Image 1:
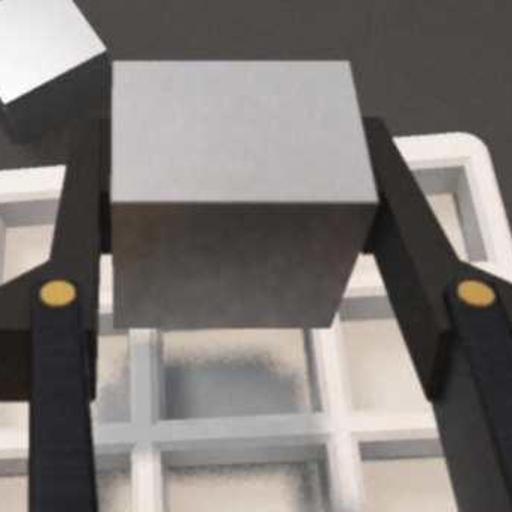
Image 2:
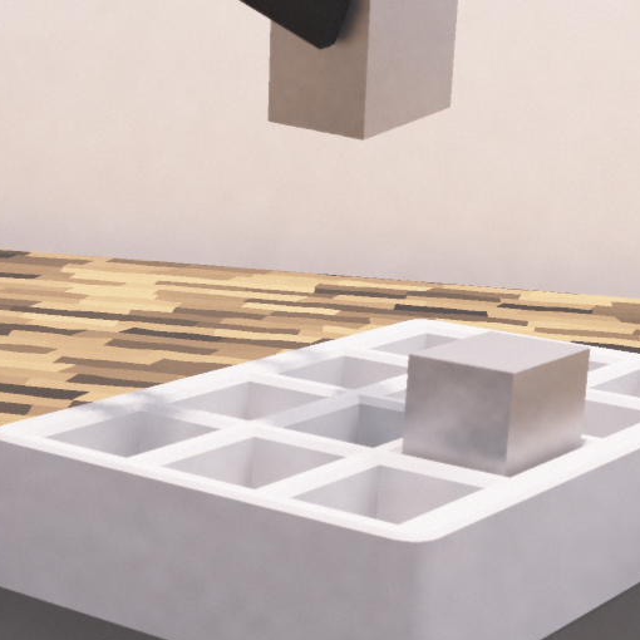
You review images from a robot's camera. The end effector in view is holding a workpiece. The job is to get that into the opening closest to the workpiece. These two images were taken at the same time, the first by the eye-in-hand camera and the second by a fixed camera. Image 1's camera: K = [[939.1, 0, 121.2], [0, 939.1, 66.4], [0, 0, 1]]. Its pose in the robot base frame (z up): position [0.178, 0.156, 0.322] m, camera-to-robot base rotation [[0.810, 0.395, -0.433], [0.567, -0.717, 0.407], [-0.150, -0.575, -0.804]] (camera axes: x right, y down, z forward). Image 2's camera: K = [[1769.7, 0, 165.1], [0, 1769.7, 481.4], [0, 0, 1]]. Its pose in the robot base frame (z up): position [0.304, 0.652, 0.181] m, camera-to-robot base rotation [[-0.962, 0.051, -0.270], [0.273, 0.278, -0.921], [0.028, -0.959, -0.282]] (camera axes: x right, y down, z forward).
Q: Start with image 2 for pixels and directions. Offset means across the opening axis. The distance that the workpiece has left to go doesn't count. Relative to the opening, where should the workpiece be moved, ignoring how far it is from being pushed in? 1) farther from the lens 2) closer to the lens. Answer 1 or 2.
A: 2
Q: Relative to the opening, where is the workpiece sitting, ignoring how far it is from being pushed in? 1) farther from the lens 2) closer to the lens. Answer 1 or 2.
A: 1
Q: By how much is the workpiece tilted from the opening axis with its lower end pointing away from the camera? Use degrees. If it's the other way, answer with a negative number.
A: 10
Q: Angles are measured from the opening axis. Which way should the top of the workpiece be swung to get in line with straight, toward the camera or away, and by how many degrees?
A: Away from the camera, 10°
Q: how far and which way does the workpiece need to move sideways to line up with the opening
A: 6 mm right
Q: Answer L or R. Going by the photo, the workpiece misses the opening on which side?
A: L
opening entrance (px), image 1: (235, 356)
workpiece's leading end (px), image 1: (216, 261)
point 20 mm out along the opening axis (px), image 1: (231, 331)
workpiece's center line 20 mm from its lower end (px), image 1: (224, 208)
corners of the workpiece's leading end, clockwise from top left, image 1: (113, 199), (310, 199), (330, 329), (113, 329)
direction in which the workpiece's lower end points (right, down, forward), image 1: [0.00, 0.65, 0.76]
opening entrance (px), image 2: (365, 419)
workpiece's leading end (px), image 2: (360, 114)
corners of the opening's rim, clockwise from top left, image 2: (271, 423), (360, 396), (455, 415), (370, 445)
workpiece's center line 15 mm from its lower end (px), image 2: (363, 56)
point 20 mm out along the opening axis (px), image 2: (369, 346)
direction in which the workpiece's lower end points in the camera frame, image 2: [0.00, 0.90, 0.44]
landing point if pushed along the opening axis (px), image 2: (342, 414)
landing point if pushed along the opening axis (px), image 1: (236, 382)
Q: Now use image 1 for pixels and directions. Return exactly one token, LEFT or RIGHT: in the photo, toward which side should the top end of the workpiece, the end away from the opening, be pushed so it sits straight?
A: LEFT
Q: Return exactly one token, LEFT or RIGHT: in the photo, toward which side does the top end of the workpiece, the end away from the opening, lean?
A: RIGHT
